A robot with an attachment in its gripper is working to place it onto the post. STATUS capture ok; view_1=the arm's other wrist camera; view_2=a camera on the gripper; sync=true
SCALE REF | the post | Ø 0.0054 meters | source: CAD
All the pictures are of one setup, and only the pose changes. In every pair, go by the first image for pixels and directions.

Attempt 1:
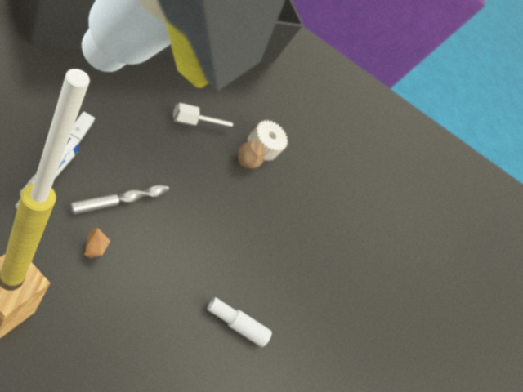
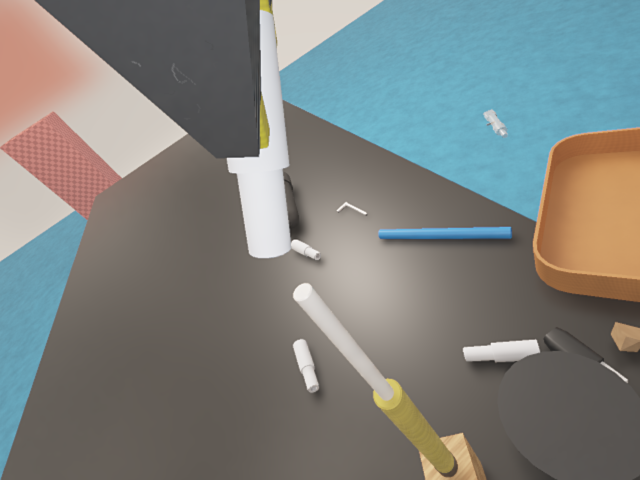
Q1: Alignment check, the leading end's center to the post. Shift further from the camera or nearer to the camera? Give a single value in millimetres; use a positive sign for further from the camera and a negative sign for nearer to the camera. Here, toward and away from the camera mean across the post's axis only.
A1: 1
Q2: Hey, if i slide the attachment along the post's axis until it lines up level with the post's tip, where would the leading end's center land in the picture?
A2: (91,85)
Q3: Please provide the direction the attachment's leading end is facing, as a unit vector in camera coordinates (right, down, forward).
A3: [-0.48, -0.07, 0.87]

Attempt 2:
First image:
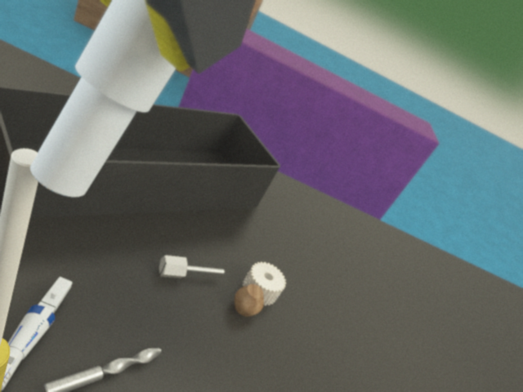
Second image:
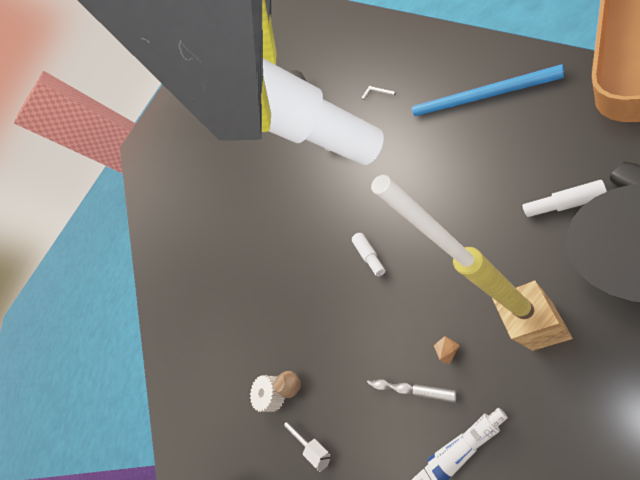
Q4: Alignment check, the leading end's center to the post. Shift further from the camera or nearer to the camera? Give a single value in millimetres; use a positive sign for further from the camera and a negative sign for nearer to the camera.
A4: 8
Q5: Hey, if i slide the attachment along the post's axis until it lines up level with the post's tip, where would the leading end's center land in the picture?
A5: (55,190)
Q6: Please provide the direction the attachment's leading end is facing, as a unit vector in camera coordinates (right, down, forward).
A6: [-0.58, 0.77, 0.27]
